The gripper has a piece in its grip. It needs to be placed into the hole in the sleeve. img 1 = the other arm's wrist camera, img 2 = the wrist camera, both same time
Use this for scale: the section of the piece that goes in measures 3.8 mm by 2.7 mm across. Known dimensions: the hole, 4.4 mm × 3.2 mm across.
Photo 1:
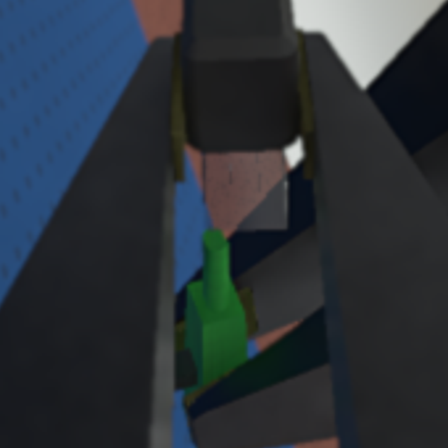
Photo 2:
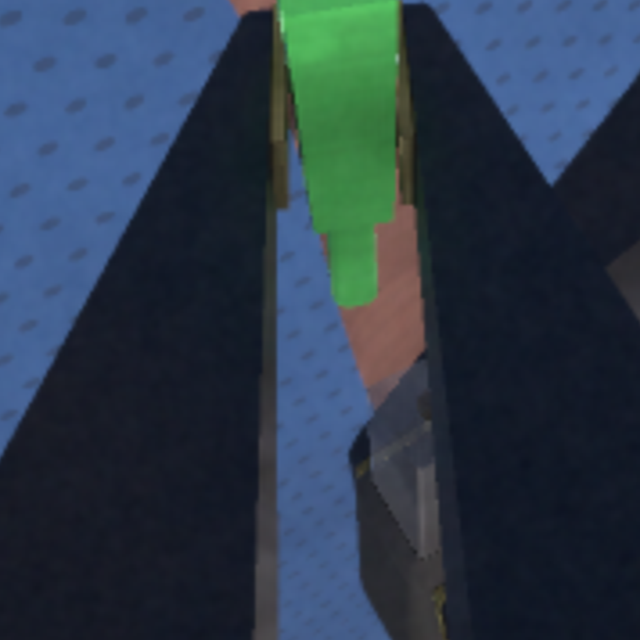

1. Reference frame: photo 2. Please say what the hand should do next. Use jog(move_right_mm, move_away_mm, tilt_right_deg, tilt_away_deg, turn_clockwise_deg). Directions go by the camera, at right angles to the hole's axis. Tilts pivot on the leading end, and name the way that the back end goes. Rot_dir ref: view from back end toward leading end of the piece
jog(6.7, -0.7, 1, -1, -18)
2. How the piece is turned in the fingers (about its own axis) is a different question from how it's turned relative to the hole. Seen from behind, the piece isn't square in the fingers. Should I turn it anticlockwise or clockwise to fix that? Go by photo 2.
clockwise
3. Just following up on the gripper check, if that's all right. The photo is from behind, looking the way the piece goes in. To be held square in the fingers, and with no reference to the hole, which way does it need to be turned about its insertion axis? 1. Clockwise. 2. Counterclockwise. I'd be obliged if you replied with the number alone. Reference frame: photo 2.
1
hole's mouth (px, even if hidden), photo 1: (244, 195)
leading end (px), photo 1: (214, 238)
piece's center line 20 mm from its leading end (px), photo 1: (217, 367)
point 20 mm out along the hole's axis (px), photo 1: (250, 334)
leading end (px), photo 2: (355, 293)
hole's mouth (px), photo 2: (442, 402)
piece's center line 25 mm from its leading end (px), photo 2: (336, 35)
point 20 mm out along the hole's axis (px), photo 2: (436, 214)
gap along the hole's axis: 11.5 mm
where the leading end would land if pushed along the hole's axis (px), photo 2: (361, 397)
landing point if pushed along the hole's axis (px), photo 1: (210, 159)
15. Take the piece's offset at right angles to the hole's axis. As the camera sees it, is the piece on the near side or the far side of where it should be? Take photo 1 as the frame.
the far side
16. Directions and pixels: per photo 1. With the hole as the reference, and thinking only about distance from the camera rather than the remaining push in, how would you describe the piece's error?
Further from the camera than the target
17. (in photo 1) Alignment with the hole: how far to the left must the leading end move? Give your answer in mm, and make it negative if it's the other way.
-3.7
